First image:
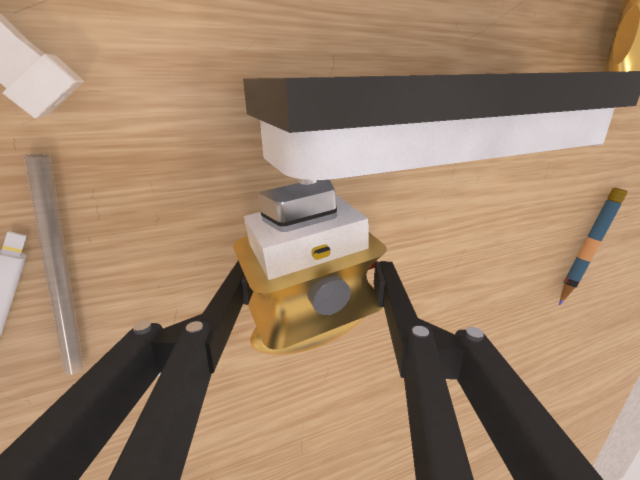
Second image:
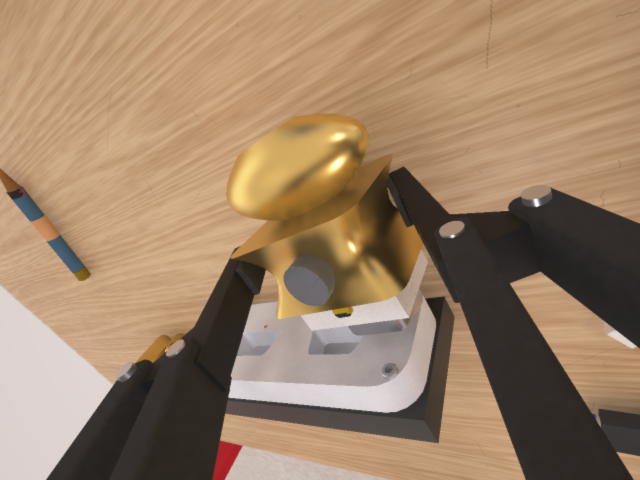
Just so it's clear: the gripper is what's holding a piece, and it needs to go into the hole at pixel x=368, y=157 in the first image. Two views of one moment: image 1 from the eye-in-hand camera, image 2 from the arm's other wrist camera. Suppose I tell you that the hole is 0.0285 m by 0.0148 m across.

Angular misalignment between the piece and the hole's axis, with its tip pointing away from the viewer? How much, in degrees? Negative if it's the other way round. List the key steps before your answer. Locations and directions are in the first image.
Tip at (300, 189)
50 mm back along its center line: (313, 300)
If it were straight, that would be at (306, 307)
The difference has a component of 6.4 px away from the viewer
At about 1.46 px/mm, that's 6.4 / 1.46 = 4.4 mm
Its tail end leans asin(4.4 / 50) = 5° that way, so its tip points toward the viewer
Final answer: -5

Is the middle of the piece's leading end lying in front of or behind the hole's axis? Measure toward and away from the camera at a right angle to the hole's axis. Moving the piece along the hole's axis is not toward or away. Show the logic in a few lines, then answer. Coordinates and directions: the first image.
The first image: tip at (300, 189), hole at (368, 157)
The second image: tip at (383, 319), hole at (334, 339)
Let g be the gap along the axis, d the offset away from the first image's camera, and s the offset to the right in the first image
s ≈ -24.1 mm
In the first image it looks 11.2 mm out along the axis: 0.98 g - 0.21 d - 0.02 s = 11.2
In the second image it looks -4.7 mm out along the axis: 0.8 g + 0.56 d + 0.24 s = -4.7
Solving: g = 8.7 mm, d = -10.5 mm
Final answer: In front

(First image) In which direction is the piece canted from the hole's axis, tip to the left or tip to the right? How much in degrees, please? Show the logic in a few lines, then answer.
Tip at (300, 189)
50 mm back along its center line: (313, 300)
If it were straight, that would be at (306, 307)
The difference has a component of 6.4 px to the right
At about 2.4 px/mm, that's 6.4 / 2.4 = 2.7 mm
Its tail end leans asin(2.7 / 50) = 3° that way, so its tip points to the left
Final answer: 3 degrees left

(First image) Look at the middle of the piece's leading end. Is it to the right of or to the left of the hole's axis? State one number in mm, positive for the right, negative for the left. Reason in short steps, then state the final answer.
Tip at (300, 189), hole at (368, 157)
Gap along the axis ≈ 8.7 mm
Pushed straight in, it lands at (299, 165)
Its miss has a component of 68.7 px to the left
Scale that way ≈ 2.85 px/mm
Offset = 68.7 / 2.85 = 24.1 mm
Final answer: -24.1
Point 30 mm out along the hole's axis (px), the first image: (365, 232)
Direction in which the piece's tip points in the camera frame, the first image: [-0.07, -0.87, -0.49]
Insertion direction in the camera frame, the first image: [-0.02, -0.91, -0.42]
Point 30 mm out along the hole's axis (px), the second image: (296, 285)
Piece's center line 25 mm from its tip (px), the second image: (347, 264)
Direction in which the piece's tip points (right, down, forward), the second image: [0.53, 0.80, 0.28]
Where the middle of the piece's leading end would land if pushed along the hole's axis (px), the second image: (393, 335)

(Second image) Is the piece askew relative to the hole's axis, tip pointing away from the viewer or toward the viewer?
Toward

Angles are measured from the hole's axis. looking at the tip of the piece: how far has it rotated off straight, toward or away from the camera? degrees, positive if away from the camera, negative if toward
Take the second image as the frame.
-6°
